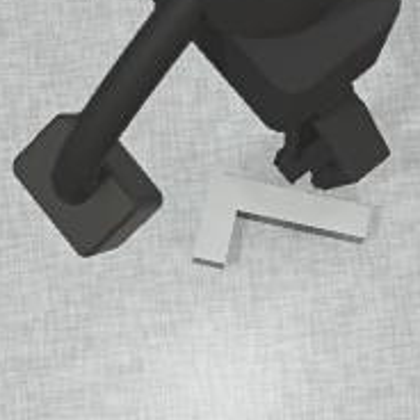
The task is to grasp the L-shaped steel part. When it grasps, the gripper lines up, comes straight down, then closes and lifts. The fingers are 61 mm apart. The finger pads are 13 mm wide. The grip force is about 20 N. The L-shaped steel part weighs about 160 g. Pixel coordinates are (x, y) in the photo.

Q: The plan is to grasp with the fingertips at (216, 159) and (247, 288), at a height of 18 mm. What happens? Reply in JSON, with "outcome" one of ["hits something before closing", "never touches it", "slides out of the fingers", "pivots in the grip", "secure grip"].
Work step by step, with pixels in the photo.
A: Way in: clear.
Between the pads: nothing. They close 4 mm short of it.
Answer: {"outcome": "never touches it"}
